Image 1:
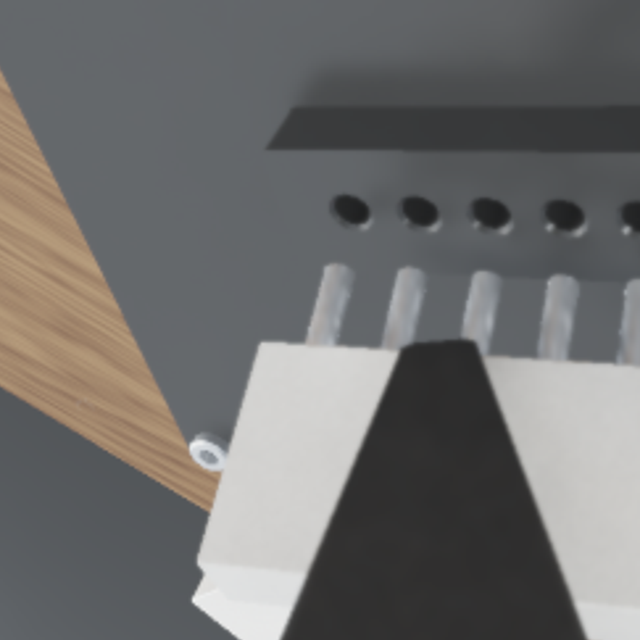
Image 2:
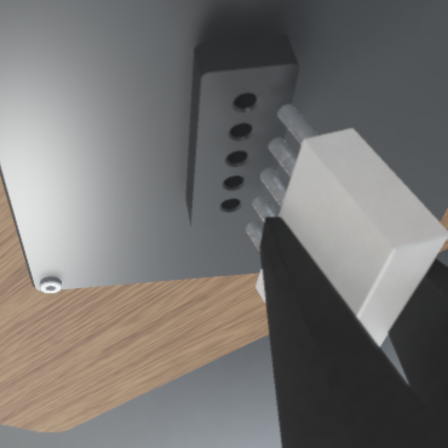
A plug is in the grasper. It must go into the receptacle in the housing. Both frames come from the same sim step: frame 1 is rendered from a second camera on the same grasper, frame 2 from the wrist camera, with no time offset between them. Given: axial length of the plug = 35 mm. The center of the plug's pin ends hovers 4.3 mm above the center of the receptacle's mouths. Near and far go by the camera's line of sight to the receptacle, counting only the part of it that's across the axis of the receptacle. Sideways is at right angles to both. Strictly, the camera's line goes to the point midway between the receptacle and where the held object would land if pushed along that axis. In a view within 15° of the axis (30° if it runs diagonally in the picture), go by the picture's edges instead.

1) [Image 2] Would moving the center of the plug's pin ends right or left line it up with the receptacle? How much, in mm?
left, 4.7 mm
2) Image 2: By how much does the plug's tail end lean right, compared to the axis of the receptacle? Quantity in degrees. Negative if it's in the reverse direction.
16
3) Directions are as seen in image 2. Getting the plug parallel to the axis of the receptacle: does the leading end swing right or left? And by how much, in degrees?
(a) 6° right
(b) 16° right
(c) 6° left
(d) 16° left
b
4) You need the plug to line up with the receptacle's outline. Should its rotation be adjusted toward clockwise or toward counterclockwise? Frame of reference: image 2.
It should be adjusted toward counterclockwise.
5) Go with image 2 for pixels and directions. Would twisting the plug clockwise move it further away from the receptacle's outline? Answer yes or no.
Yes
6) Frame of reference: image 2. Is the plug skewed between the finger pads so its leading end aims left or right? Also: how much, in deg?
left, 16°
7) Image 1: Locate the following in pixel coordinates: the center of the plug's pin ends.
(487, 279)
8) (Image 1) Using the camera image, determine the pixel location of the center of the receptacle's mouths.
(490, 216)
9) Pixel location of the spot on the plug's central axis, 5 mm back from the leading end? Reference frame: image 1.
(479, 321)
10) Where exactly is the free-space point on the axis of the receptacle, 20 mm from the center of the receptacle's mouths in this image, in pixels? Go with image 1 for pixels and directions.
(427, 353)
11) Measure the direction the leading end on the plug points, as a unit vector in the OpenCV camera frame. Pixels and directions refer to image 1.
[0.17, -0.81, 0.56]
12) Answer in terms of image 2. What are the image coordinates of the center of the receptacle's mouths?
(237, 158)
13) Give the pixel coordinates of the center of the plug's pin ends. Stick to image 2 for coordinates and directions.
(267, 173)
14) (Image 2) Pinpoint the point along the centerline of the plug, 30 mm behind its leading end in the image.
(358, 298)
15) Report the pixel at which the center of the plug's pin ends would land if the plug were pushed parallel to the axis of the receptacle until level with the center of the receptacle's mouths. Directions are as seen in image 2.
(262, 156)
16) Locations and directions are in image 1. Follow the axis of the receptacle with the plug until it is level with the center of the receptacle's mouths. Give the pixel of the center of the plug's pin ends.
(499, 252)
